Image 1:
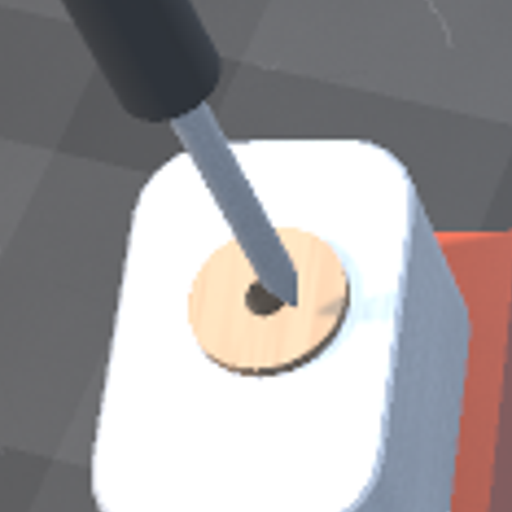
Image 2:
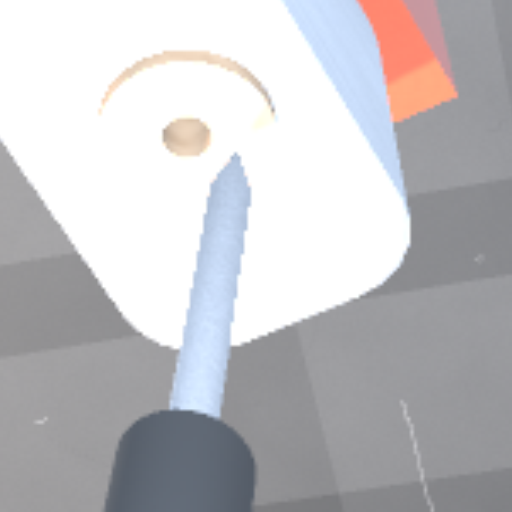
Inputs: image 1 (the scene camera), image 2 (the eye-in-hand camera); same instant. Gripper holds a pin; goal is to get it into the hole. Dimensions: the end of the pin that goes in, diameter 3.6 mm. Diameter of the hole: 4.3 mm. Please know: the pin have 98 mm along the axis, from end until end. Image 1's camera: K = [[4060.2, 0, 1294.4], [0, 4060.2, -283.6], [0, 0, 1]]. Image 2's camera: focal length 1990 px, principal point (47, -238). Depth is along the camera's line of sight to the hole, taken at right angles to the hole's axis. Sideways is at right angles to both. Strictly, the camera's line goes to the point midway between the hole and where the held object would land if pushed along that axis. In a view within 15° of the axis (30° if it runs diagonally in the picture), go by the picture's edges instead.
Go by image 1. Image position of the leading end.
(294, 305)
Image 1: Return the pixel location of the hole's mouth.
(266, 296)
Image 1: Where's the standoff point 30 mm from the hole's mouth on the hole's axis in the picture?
(190, 151)
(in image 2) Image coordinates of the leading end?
(236, 155)
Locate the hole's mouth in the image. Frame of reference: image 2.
(186, 137)
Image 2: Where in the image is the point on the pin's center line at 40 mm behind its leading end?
(182, 482)
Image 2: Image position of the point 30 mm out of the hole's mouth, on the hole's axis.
(191, 381)
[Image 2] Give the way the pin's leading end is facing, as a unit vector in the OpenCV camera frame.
[0.18, -0.37, 0.91]
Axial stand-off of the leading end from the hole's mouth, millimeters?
2 mm
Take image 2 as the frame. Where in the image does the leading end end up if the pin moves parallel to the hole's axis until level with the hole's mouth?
(235, 139)
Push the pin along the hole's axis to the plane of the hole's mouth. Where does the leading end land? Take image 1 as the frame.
(300, 315)
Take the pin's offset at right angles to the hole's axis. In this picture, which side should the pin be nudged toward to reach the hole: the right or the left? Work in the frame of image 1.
It should be nudged toward the left.
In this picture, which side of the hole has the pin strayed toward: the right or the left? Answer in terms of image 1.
It has strayed toward the right.
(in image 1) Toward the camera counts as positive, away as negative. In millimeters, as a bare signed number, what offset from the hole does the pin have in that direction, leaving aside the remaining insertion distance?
4
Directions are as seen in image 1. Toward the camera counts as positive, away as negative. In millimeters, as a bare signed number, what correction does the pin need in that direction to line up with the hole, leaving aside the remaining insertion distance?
-4
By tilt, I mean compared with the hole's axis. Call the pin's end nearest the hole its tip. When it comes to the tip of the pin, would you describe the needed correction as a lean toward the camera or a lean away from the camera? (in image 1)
Away
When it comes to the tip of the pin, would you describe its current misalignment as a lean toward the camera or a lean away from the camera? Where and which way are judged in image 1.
Toward
